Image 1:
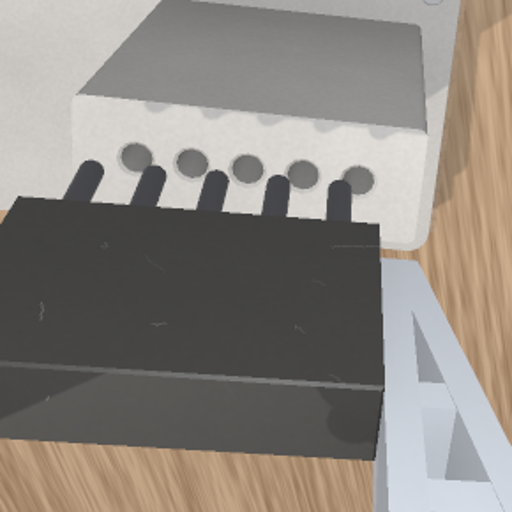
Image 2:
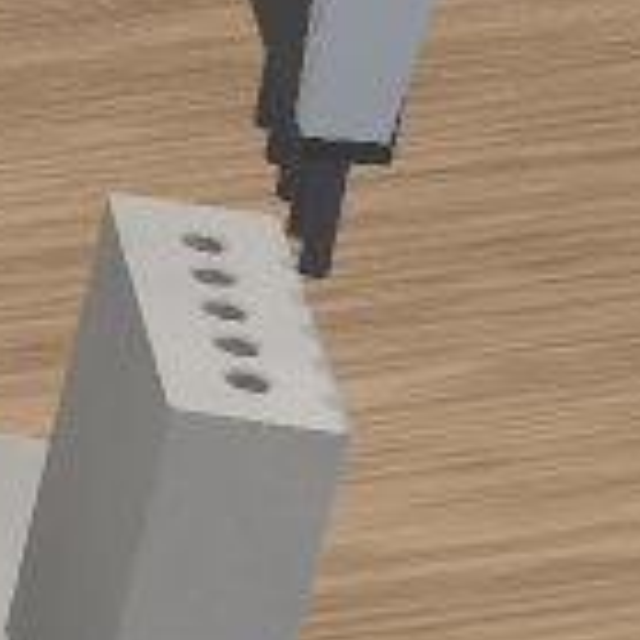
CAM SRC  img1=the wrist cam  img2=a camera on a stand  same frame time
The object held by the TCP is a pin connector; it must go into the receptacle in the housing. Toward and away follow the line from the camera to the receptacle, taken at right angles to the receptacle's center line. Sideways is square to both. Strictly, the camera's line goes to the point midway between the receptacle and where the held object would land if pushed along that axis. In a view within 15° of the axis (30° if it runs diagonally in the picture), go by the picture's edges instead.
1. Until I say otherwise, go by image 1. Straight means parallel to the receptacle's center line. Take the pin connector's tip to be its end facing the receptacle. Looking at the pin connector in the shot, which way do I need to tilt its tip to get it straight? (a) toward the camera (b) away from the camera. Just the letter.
b
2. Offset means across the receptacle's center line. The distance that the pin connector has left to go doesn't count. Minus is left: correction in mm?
3.4 mm
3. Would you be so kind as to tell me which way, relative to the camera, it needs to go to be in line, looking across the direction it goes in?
Away from the camera
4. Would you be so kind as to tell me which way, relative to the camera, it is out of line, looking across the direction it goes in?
Toward the camera
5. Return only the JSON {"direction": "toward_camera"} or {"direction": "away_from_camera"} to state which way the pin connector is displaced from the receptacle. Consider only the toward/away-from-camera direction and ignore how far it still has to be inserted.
{"direction": "toward_camera"}
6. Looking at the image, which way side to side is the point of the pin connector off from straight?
Left
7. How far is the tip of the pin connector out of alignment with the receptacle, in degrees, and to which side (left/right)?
4 degrees, left
